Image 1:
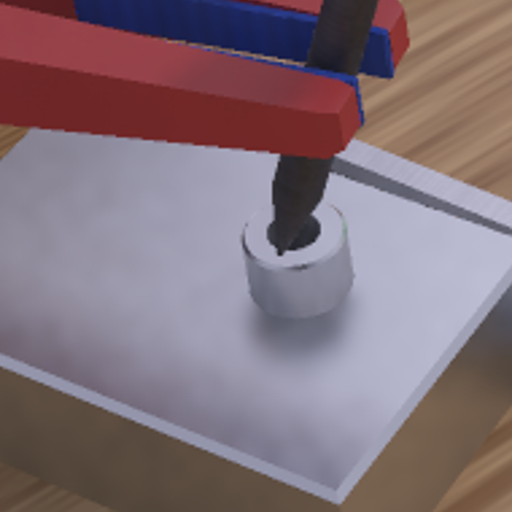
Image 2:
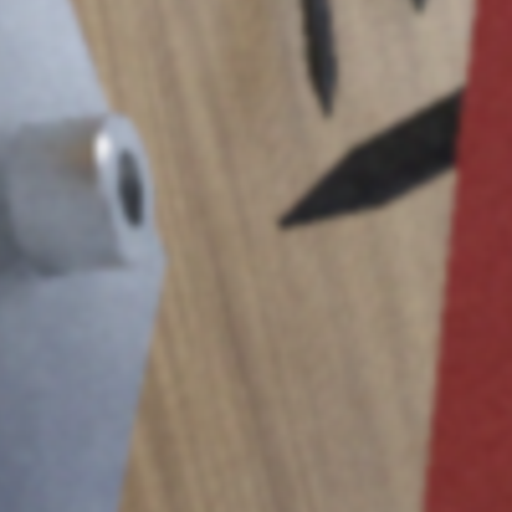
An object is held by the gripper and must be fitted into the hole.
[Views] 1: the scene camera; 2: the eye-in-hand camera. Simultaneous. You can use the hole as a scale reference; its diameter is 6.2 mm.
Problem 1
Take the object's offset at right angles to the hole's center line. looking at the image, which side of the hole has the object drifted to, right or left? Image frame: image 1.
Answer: left
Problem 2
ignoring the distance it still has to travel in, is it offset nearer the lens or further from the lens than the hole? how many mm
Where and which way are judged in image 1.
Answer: nearer the lens, 12.0 mm
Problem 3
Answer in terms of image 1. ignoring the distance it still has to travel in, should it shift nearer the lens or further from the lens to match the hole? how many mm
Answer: further from the lens, 12.0 mm
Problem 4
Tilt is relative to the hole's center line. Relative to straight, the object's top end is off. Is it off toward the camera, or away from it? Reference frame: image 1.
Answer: away
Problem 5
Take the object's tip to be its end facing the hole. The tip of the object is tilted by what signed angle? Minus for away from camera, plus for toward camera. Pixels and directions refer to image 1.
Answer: +5°
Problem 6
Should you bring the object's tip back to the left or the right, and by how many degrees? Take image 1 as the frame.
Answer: The right, 20°
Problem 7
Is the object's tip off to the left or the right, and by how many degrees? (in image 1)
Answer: The left, 20°
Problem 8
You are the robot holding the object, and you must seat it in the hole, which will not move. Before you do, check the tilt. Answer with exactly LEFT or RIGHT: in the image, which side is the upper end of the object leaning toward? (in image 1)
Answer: RIGHT
